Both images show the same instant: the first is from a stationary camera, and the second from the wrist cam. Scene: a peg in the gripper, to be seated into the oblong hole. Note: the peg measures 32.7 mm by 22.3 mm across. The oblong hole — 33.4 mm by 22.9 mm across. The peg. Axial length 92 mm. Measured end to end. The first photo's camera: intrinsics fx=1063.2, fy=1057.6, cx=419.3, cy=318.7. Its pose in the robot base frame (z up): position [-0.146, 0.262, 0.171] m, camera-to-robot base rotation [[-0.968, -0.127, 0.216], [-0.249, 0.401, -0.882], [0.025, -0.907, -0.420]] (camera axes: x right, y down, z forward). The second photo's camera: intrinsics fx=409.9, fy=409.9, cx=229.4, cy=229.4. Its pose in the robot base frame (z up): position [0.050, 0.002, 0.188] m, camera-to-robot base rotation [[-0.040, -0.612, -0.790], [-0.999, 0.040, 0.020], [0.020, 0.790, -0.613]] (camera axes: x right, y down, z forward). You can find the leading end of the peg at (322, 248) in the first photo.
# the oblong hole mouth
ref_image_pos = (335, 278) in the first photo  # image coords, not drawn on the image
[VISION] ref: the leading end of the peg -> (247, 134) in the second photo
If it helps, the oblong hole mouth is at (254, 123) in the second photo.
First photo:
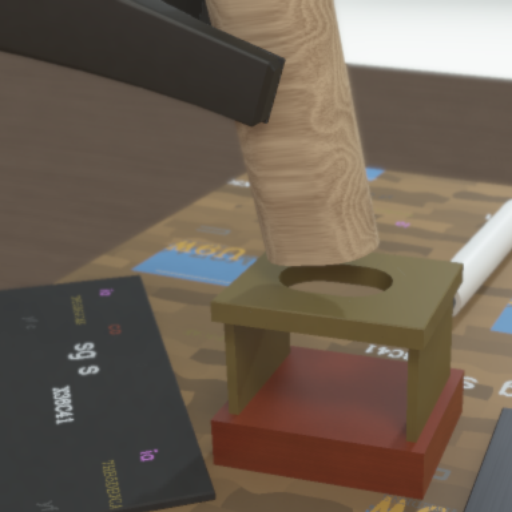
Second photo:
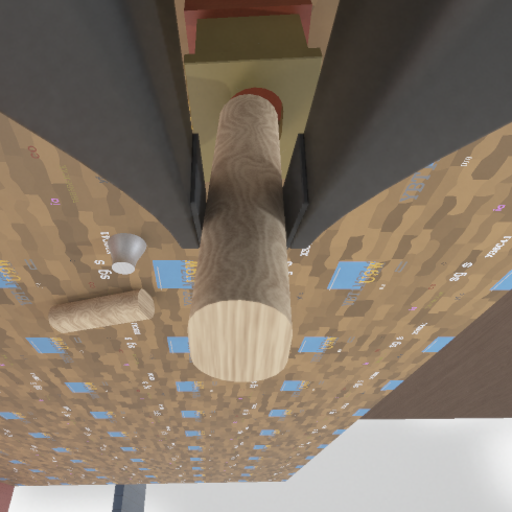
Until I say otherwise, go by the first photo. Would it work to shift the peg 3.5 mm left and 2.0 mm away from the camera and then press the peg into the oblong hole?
Not yet. That move goes the wrong way. Swing the peg's tail end 10° right, pivoting on its tip. Roll it 2° counterclockwise, as seen from its tail end. Shift the peg 3.5 mm right and 2.0 mm away from the camera. Then push it straight in.
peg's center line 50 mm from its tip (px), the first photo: (285, 74)
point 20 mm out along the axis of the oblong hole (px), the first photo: (335, 213)
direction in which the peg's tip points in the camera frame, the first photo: [0.16, 0.89, 0.43]
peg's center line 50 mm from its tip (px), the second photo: (244, 220)
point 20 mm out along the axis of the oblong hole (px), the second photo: (257, 157)
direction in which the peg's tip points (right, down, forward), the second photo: [0.05, -0.68, 0.73]
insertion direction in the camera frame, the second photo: [-0.02, -0.79, 0.61]
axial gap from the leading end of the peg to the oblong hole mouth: 10.0 mm
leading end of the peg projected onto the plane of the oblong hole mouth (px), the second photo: (246, 118)
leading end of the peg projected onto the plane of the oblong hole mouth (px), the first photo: (323, 281)
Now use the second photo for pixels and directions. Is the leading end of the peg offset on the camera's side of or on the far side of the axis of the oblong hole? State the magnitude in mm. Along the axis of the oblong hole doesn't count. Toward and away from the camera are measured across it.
camera's side, 2.9 mm
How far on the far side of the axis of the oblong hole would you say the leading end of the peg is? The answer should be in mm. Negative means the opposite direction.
-2.9
